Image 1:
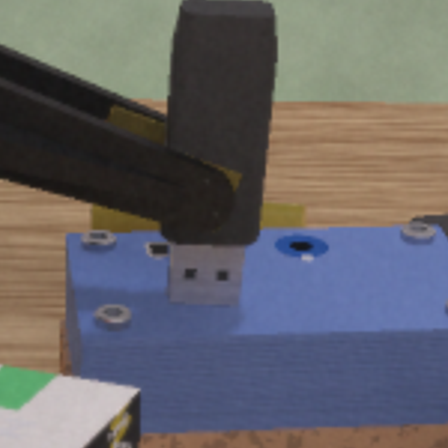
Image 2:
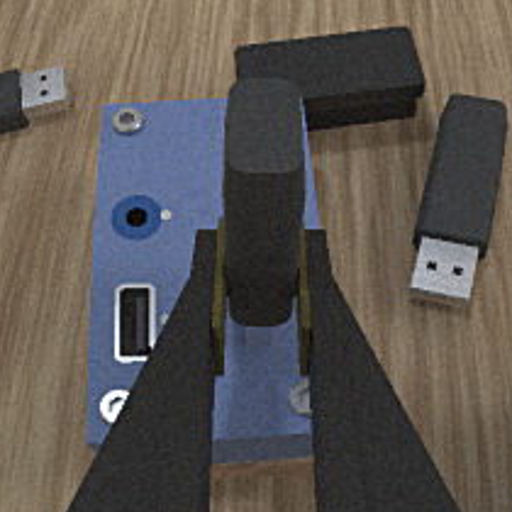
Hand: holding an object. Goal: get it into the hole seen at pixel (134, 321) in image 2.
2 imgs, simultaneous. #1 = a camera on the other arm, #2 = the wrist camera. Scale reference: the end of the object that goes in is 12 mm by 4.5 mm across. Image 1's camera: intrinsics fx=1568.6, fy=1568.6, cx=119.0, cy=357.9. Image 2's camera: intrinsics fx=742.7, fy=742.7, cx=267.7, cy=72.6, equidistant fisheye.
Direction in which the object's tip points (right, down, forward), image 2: [-0.02, 0.70, 0.72]
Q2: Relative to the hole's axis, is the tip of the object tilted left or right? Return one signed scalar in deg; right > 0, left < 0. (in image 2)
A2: -1.4
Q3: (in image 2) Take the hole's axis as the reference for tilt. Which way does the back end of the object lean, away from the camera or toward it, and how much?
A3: Away from the camera, 1.7 degrees.
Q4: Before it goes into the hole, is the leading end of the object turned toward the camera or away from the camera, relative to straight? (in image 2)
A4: toward
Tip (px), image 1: (202, 299)
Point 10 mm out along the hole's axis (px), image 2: (125, 296)
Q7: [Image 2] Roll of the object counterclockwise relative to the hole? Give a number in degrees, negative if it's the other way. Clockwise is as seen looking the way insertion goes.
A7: -3.8
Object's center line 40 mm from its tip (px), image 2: (263, 172)
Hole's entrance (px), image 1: (186, 249)
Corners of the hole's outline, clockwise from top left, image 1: (148, 243), (219, 242), (224, 254), (152, 256)
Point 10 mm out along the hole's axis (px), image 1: (188, 196)
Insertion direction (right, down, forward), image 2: [-0.01, 0.67, 0.74]
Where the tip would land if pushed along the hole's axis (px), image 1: (202, 301)
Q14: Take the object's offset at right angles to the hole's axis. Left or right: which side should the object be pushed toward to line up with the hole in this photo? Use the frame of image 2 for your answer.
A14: left
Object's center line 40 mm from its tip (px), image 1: (222, 67)
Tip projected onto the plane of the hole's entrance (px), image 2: (259, 315)
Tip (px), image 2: (259, 314)
